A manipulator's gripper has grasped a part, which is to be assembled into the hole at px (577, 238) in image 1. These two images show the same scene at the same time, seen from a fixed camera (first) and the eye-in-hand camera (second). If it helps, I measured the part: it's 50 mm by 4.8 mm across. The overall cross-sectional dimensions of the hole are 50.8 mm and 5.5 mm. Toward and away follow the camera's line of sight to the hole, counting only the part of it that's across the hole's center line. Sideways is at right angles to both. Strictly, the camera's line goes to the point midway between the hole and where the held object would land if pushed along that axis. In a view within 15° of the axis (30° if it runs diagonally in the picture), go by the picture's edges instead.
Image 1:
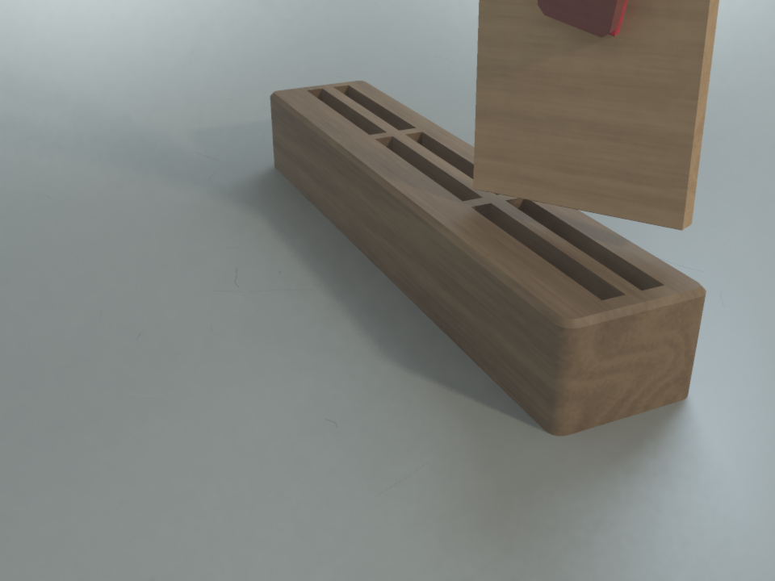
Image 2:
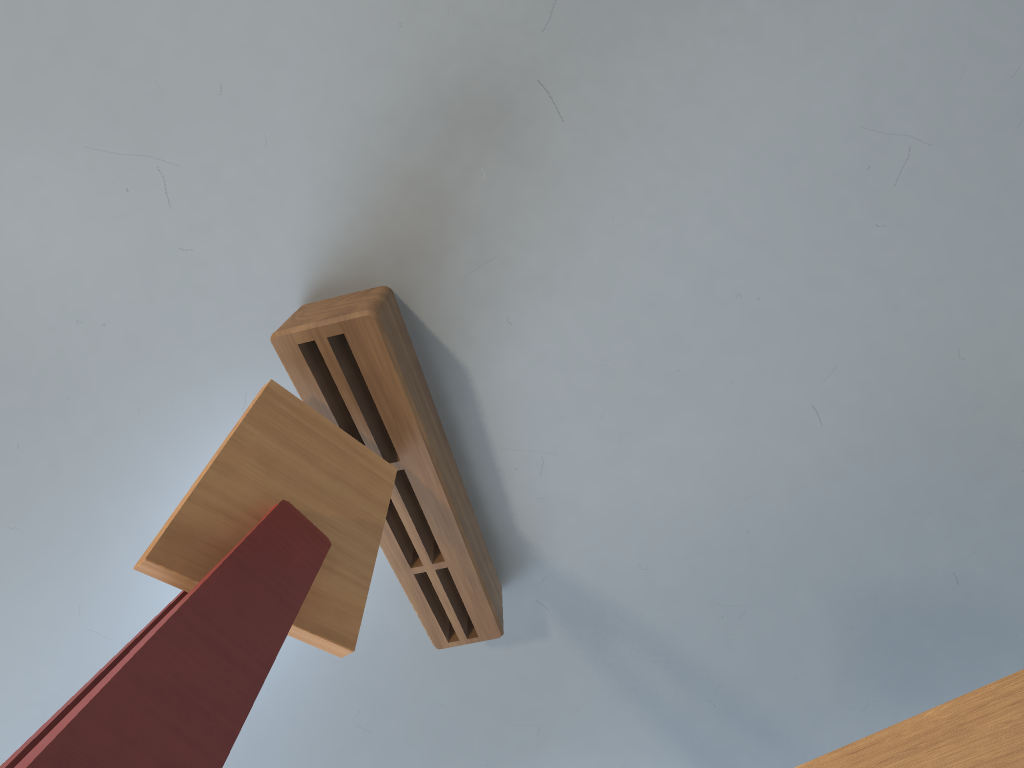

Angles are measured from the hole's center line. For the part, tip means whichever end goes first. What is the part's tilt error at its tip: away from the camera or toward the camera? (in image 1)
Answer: The tip is off by 6° toward the camera.

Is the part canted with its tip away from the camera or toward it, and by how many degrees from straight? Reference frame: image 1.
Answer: Tip toward the camera, 6°

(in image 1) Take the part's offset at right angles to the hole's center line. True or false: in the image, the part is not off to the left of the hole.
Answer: False

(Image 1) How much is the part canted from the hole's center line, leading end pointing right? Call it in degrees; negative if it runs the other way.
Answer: 1

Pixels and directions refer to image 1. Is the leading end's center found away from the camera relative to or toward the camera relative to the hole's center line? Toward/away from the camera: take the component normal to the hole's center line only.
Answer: away

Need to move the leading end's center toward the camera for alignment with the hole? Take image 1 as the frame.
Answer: yes

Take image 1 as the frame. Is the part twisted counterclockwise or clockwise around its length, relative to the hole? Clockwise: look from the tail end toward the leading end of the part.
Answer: counterclockwise

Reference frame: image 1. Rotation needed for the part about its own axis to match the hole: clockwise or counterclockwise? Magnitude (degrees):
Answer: 27° clockwise

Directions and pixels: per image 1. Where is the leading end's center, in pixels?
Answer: (575, 206)

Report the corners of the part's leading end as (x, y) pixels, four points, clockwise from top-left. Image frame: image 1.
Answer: (473, 189), (484, 184), (691, 225), (682, 230)

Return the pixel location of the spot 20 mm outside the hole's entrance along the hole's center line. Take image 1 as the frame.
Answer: (586, 150)

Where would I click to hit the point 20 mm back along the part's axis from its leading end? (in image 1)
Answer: (582, 114)

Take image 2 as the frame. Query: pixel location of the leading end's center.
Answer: (334, 430)

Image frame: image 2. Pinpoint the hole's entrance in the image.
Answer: (339, 410)

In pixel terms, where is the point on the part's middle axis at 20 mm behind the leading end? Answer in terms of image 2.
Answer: (315, 476)

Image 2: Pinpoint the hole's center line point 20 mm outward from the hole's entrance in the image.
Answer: (321, 447)

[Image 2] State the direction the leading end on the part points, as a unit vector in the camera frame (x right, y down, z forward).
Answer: [-0.03, -0.57, 0.82]

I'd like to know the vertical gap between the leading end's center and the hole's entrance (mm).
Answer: 5.9

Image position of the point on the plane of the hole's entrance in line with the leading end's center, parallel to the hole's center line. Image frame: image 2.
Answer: (339, 420)

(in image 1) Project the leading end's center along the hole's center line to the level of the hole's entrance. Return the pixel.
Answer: (573, 230)
